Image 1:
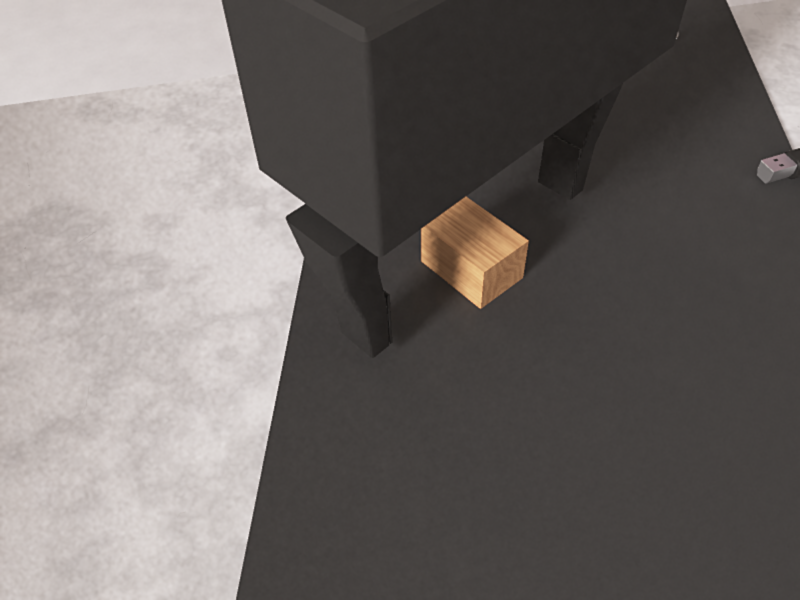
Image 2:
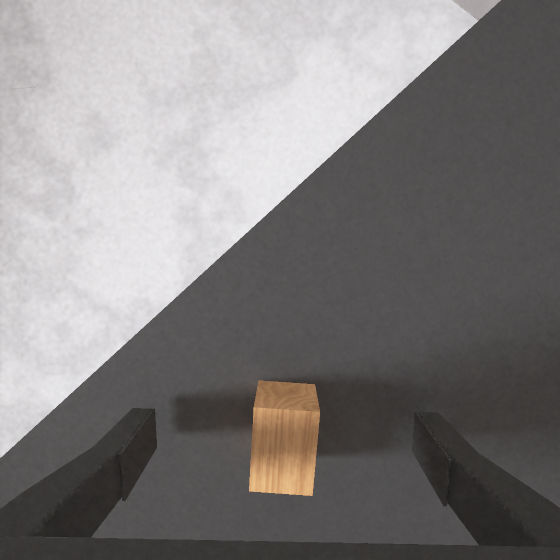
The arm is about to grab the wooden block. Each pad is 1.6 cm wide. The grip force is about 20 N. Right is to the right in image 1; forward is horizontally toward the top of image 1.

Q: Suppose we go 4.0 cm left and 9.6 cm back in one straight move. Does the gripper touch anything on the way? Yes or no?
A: Yes
